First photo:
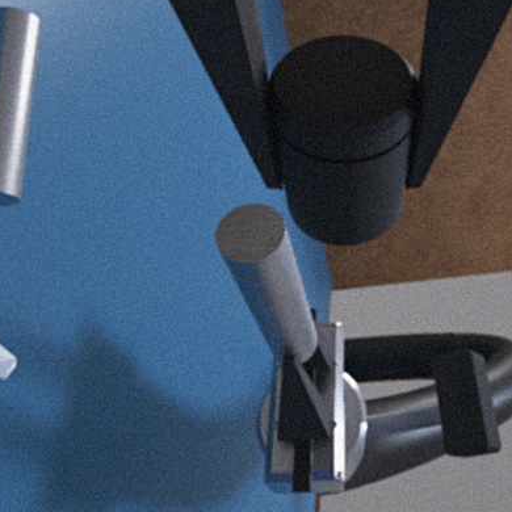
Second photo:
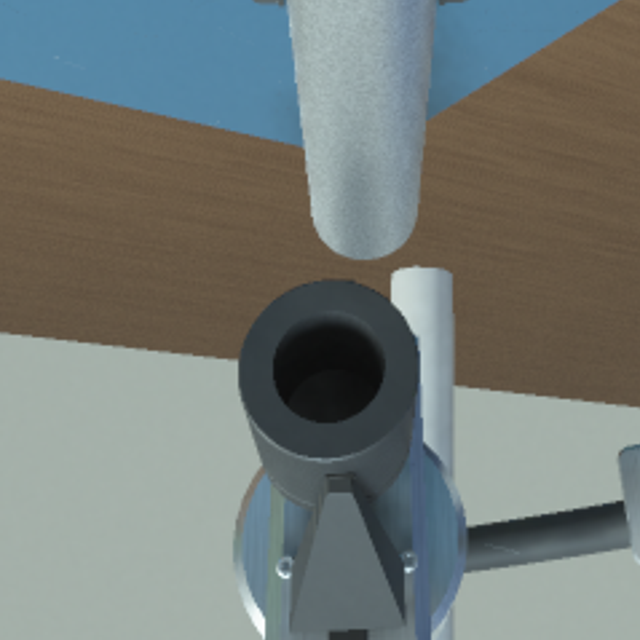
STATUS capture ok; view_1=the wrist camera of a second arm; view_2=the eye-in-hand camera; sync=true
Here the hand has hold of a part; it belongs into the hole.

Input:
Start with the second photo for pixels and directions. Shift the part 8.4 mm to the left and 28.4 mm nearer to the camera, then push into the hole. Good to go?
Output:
Not yet. Tilt the part's back end 3.2 degrees further from the camera, pivoting on its tip. Then make that move, and guide it straight in.
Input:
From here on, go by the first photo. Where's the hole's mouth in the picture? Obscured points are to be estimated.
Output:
(344, 197)
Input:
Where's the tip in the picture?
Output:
(250, 231)
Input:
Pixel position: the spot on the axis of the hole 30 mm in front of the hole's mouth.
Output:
(345, 247)
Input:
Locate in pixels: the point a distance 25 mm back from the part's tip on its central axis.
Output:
(265, 270)
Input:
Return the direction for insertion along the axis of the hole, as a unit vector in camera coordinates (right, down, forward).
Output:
[0.03, -0.59, -0.81]
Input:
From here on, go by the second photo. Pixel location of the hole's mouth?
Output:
(329, 365)
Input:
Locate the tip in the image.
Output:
(365, 208)
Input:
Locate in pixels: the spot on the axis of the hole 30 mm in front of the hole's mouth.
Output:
(323, 307)
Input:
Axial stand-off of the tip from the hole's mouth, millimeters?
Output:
7.7 mm
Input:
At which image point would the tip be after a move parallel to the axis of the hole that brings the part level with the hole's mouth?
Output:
(365, 225)
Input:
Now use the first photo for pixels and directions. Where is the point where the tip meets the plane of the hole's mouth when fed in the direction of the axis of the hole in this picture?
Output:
(246, 217)
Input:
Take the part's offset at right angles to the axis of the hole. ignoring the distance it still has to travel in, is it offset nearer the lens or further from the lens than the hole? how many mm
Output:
nearer the lens, 2.4 mm
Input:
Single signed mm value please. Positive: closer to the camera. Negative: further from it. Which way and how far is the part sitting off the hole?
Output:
2.4
